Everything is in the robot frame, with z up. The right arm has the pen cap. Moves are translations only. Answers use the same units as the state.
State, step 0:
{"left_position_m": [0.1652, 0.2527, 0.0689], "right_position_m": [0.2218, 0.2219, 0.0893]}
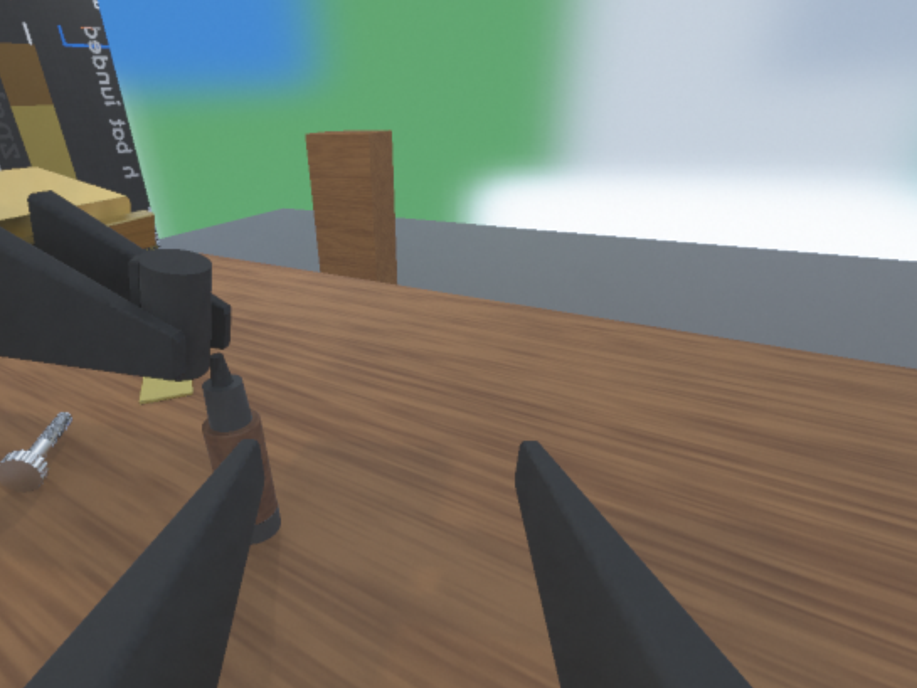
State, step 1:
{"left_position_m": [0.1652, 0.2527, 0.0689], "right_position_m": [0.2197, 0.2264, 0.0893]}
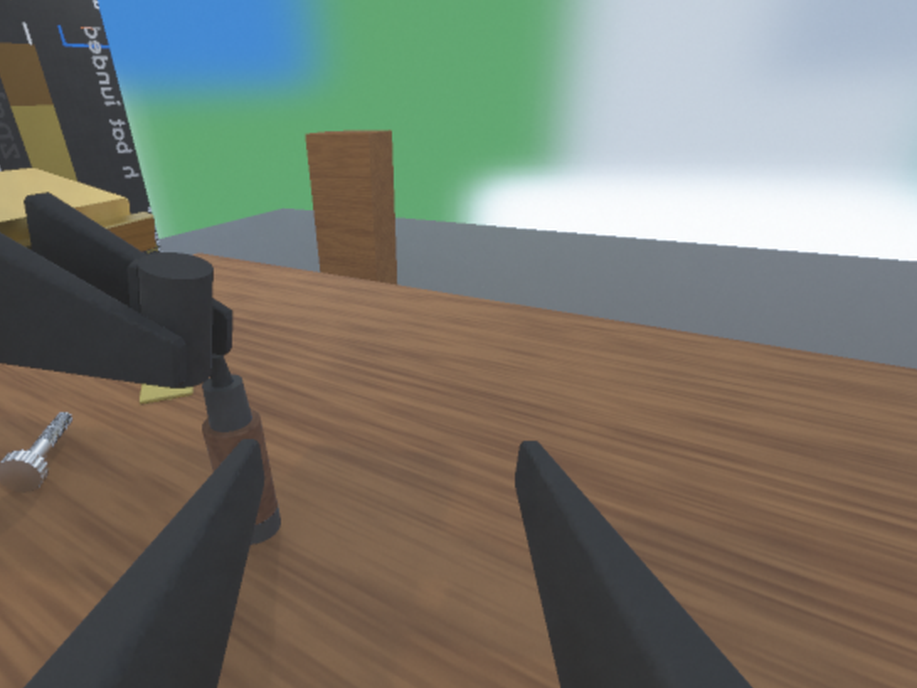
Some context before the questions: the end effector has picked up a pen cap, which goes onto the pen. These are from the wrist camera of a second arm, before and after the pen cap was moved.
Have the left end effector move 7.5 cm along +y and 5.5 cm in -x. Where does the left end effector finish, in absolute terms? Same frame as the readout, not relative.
[0.1102, 0.3277, 0.0689]
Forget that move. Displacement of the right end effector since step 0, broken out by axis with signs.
[-0.0021, 0.0045, 0.0000]
